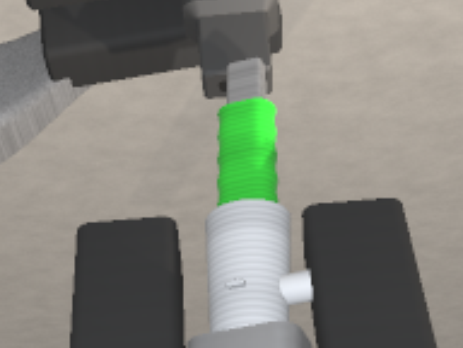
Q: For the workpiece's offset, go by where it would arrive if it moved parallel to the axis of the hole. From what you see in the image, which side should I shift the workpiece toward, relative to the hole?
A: The left
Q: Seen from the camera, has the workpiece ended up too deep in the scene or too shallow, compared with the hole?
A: Too shallow
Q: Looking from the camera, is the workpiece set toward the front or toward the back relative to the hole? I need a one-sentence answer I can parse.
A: It is set toward the front.
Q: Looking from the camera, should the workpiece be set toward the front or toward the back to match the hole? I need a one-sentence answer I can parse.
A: It should be set toward the back.
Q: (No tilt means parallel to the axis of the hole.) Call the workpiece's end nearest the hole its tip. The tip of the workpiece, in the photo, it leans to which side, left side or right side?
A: right
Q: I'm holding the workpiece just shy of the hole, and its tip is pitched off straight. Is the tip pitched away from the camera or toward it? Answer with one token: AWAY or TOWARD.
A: AWAY
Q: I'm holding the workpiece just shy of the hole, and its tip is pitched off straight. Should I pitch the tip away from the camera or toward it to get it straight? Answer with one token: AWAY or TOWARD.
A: TOWARD
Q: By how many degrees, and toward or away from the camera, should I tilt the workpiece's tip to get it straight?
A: 10.8 degrees, toward the camera.
